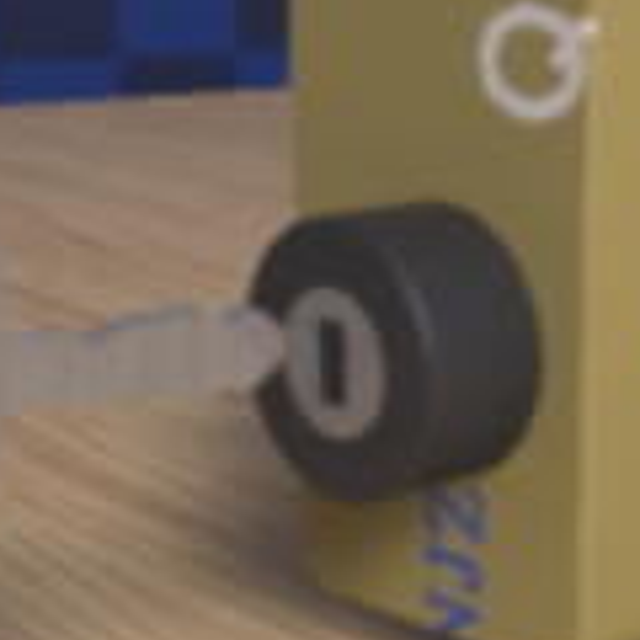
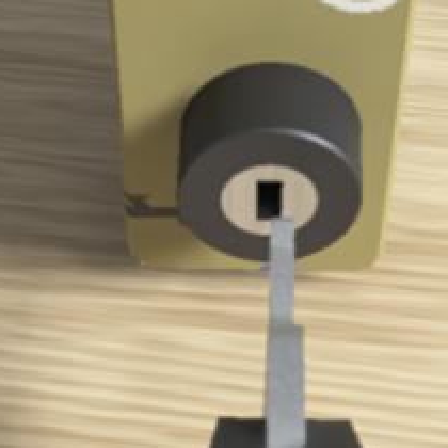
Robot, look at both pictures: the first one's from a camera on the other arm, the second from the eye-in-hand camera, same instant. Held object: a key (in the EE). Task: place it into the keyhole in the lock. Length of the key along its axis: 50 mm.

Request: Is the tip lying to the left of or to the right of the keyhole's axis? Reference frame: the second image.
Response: right
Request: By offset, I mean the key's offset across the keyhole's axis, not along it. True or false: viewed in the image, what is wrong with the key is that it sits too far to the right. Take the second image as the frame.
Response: True
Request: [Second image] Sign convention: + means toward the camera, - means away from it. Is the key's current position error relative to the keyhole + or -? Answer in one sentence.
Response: The error is +.
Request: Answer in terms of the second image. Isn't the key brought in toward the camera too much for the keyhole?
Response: Yes
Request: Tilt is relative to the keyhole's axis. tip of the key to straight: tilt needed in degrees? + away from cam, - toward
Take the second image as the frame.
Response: -5°
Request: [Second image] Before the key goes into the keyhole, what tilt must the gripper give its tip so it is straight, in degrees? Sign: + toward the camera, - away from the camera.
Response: +5°
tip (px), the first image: (274, 340)
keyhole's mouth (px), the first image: (332, 363)
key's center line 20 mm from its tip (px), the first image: (55, 357)
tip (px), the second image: (281, 223)
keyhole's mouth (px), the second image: (269, 200)
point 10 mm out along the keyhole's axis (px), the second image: (268, 257)
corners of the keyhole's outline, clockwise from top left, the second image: (256, 180), (283, 180), (281, 220), (255, 220)
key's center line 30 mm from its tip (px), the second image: (281, 398)
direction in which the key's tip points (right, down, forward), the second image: [0.04, -0.79, 0.61]
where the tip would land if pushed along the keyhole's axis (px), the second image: (282, 182)
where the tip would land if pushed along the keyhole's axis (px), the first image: (344, 326)
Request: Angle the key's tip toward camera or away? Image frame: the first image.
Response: toward
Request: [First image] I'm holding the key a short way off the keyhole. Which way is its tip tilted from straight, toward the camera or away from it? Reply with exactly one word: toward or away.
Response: away
